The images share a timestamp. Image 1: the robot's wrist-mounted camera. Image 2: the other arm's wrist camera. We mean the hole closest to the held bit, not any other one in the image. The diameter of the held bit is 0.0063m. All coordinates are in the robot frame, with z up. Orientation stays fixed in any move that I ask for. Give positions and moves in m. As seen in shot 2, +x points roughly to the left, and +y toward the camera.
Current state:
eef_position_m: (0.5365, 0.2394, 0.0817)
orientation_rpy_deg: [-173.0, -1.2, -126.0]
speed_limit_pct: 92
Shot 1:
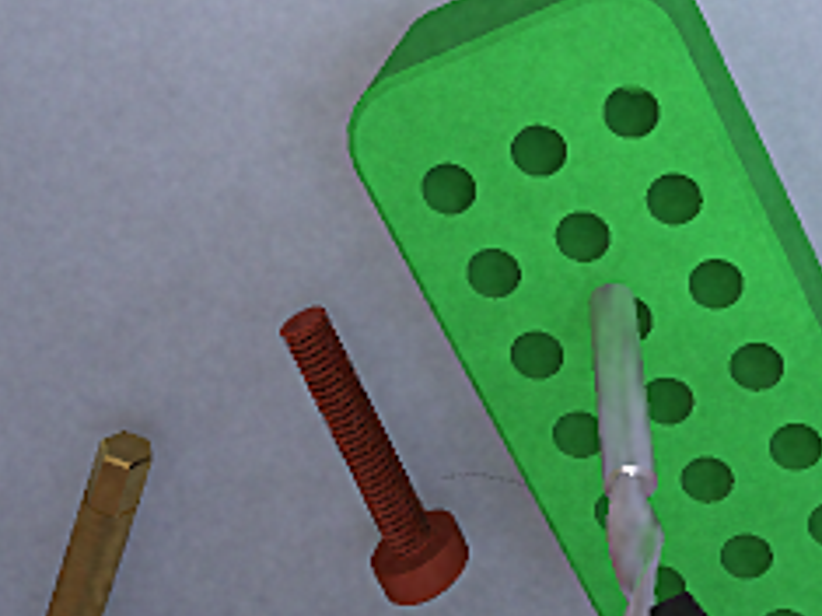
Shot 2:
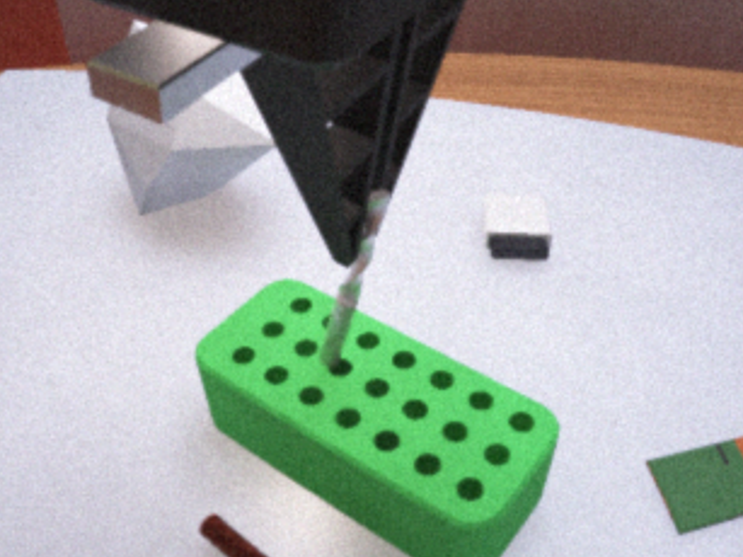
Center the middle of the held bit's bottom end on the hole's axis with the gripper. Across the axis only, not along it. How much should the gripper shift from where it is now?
(-0.0031, 0.0028, 0.0000)

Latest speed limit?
92%
